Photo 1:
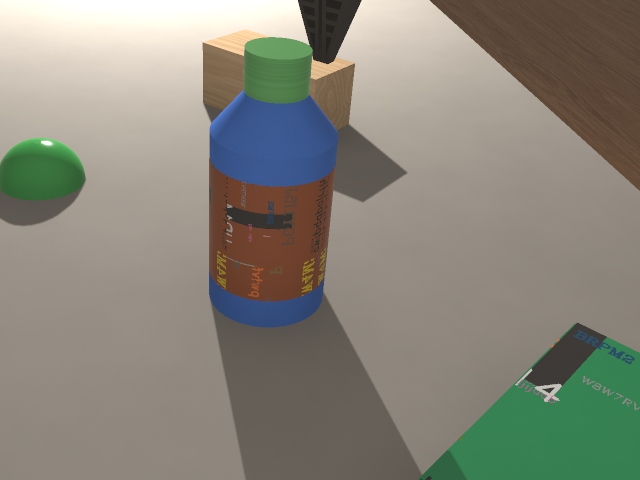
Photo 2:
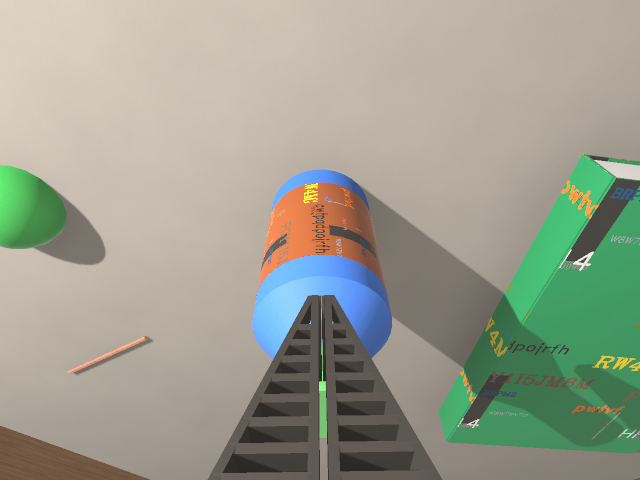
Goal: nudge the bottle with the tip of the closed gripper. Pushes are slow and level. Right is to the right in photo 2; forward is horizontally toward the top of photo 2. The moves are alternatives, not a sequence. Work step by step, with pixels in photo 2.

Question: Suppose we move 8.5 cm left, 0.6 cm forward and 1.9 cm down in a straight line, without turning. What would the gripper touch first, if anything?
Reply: Path of the gripper's tip: (321, 301) to (62, 248)
Height above the table: 10.9 cm to 9.0 cm
Nothing is in the way.
Answer: Nothing

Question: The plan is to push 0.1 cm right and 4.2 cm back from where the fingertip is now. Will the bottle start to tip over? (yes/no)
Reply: Center of mass: (321, 271)
Path: (321, 301) to (322, 384)
The push is 10.9 cm up, and the edge of the base is 2.8 cm past the center of mass.
Tipping takes table friction over about 0.3, and most tables have more.
Answer: yes

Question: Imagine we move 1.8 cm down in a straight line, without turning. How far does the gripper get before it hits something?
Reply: Path of the gripper's tip: (321, 301) to (320, 262)
Height above the table: 10.9 cm to 9.0 cm
Nothing is in the way.
Answer: All the way
